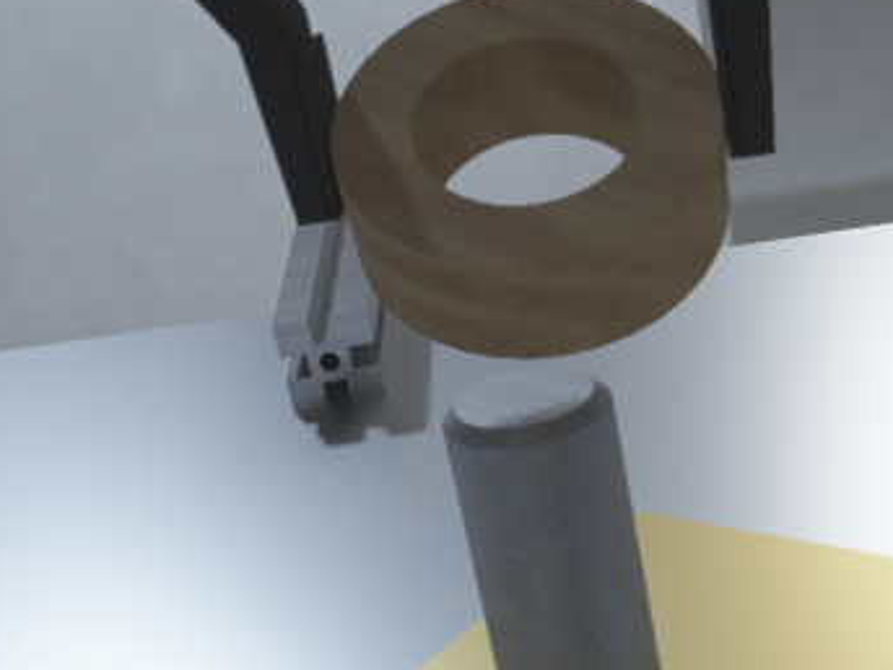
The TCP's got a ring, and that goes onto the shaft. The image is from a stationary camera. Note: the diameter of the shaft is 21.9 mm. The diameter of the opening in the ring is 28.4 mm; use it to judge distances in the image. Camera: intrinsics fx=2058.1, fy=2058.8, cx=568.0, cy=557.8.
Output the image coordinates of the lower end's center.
(541, 214)

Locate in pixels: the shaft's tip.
(524, 395)

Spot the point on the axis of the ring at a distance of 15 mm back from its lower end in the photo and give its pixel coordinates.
(527, 129)

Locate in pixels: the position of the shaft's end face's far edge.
(519, 368)

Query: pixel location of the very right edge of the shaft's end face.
(593, 382)

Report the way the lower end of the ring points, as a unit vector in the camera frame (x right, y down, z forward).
[0.10, 0.55, 0.83]

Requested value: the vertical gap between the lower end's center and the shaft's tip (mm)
17.8 mm

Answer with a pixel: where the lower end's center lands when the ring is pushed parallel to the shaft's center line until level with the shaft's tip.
(565, 342)

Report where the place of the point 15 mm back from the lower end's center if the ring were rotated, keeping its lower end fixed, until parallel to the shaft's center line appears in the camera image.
(520, 100)

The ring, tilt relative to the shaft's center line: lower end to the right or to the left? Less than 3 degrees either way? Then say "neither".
neither

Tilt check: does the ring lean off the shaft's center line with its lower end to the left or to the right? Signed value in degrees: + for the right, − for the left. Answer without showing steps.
-0.6

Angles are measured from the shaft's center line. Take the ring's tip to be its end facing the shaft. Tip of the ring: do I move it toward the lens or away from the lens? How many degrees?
Toward the lens, 27.9°

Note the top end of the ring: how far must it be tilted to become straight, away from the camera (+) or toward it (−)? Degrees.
27.9°

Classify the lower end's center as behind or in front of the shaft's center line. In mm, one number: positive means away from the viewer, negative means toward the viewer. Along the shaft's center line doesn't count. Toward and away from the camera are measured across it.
+14.9

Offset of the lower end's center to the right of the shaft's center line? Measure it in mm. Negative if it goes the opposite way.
+6.5

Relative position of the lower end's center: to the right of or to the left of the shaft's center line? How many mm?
right, 6.5 mm

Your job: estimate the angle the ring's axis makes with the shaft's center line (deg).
27.9 degrees
